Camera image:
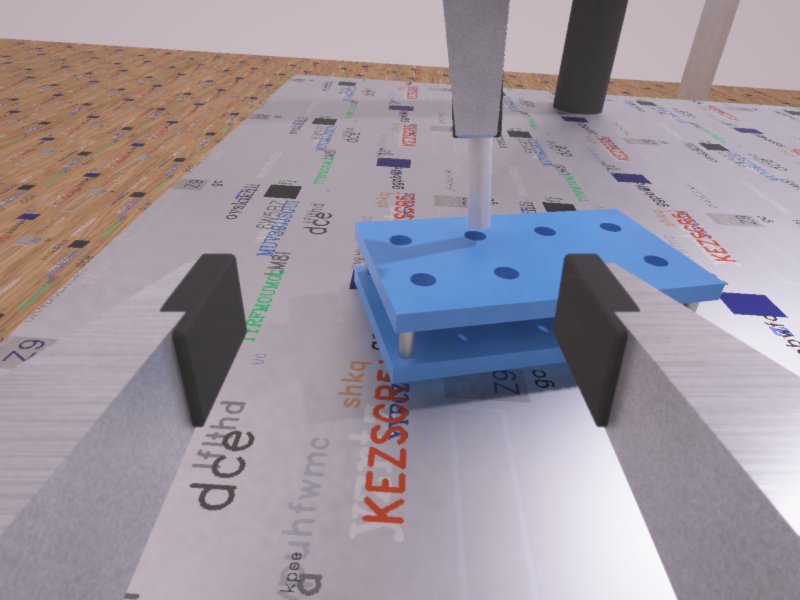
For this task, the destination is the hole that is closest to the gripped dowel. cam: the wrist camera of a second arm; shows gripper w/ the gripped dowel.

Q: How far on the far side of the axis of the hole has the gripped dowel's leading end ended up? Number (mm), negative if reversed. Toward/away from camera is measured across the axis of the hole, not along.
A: -2.4
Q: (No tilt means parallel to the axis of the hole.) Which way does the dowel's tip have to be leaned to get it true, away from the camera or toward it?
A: Away
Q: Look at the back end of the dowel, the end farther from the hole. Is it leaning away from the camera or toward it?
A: Away
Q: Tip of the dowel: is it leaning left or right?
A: Right.
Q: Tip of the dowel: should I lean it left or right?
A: Left.
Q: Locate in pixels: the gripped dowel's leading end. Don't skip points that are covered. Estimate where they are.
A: (478,226)
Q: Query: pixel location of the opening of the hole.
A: (475,235)
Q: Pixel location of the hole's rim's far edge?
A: (475,230)
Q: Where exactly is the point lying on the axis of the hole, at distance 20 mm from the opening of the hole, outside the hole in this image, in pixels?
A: (482,185)
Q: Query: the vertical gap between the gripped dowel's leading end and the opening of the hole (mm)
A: 5.0 mm
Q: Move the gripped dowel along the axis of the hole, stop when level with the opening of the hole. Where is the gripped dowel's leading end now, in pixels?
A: (477,238)
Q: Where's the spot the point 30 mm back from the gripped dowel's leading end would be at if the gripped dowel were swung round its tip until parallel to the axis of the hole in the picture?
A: (490,147)
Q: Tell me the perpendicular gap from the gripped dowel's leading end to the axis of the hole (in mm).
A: 2.6 mm
